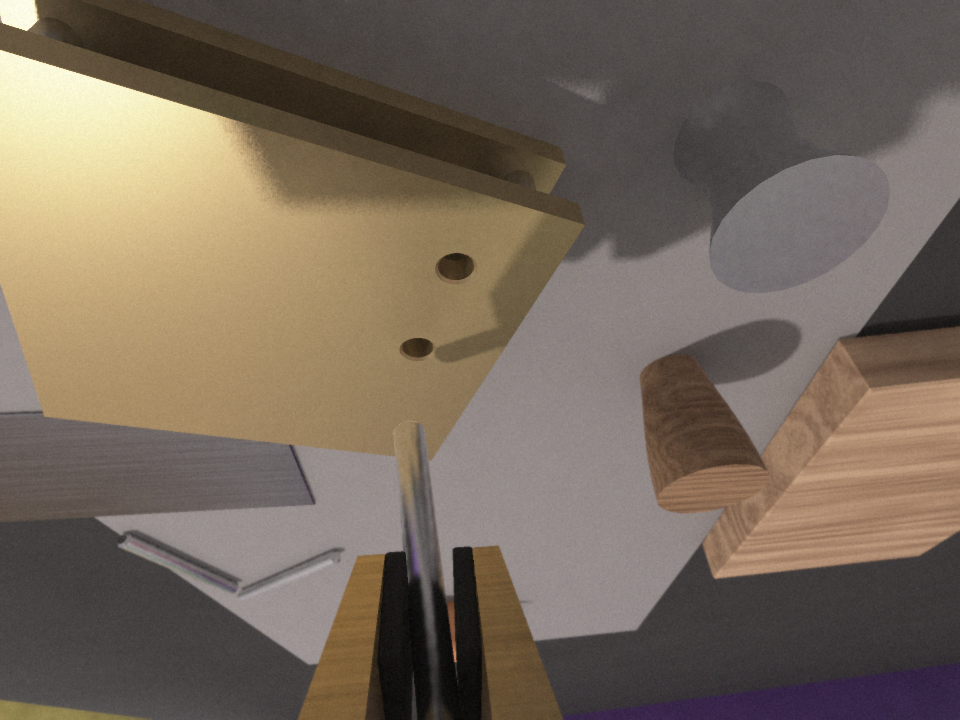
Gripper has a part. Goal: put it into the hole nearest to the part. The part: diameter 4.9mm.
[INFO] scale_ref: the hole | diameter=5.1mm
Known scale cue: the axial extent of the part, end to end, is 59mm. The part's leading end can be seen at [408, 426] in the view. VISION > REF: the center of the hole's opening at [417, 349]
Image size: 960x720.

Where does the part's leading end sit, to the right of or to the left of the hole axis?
left
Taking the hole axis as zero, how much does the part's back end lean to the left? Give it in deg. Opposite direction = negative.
-5
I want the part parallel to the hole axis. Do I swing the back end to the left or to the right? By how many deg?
5° left
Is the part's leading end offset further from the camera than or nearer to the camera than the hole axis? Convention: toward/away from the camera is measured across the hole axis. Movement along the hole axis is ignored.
further
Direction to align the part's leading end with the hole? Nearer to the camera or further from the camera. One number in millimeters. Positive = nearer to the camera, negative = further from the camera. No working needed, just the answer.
4.5
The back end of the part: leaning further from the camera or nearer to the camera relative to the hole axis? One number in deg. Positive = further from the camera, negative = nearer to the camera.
-3
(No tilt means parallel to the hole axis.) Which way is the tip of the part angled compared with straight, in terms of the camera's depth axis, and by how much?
Away from the camera, 3°
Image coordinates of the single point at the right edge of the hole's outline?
[433, 349]
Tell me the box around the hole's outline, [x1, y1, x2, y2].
[402, 339, 433, 359]
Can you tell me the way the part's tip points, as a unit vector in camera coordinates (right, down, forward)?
[-0.18, -0.74, 0.65]
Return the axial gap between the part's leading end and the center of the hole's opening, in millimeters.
11.9
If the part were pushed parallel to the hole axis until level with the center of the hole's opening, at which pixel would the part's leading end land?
[408, 366]
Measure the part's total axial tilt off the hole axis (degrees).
6
